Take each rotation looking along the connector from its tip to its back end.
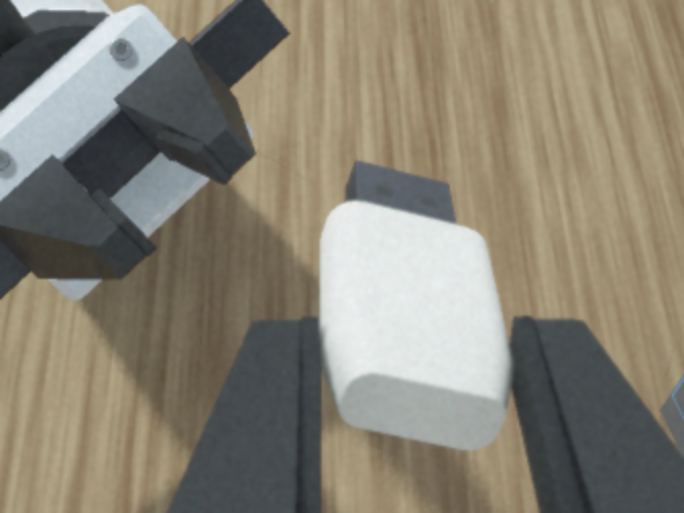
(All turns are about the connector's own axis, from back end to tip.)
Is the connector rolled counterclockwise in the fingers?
Yes
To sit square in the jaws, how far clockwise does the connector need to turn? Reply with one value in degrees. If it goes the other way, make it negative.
16
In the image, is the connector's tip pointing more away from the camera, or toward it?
Away
